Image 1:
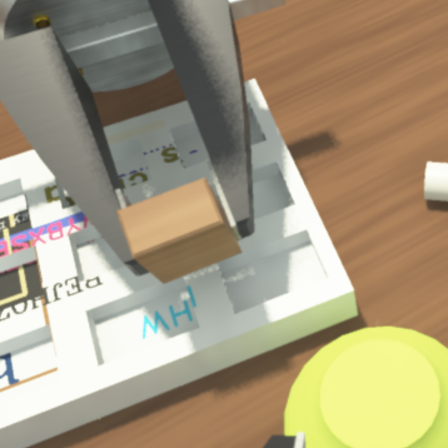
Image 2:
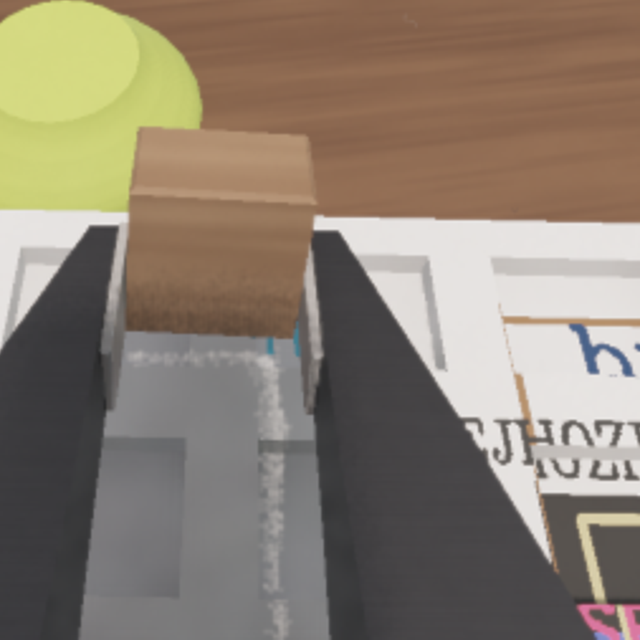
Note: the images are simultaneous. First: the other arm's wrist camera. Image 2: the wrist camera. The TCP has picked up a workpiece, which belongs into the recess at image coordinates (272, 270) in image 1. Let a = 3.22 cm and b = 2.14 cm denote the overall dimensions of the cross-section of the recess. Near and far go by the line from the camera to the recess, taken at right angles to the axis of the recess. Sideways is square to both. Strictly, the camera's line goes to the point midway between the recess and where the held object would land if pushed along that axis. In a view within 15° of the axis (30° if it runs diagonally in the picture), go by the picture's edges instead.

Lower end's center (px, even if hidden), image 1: (196, 248)
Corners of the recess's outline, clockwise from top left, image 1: (216, 262), (306, 228), (329, 277), (234, 314)
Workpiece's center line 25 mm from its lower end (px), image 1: (173, 220)
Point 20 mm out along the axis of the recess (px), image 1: (259, 235)
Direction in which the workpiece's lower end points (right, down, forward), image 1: [-0.03, 0.26, 0.96]
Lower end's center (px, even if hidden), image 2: (210, 300)
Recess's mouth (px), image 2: (101, 303)
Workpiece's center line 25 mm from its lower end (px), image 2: (222, 180)
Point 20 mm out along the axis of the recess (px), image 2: (90, 248)
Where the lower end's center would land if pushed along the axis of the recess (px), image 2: (209, 342)
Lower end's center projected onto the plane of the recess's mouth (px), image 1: (210, 275)
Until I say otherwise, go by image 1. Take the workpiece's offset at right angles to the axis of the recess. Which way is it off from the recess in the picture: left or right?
Left
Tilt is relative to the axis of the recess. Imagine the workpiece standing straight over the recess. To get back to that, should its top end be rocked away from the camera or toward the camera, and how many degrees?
Away from the camera, 16 degrees.
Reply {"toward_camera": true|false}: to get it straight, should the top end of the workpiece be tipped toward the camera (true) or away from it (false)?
{"toward_camera": false}
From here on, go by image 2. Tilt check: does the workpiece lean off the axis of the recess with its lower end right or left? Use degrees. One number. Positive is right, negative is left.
-6
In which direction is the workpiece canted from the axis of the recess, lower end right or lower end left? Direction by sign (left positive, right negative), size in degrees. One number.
6
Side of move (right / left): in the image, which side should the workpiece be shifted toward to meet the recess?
Left
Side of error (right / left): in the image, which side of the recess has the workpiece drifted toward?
Right
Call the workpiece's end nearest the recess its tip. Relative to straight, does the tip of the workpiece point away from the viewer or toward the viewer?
toward
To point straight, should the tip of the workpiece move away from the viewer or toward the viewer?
away
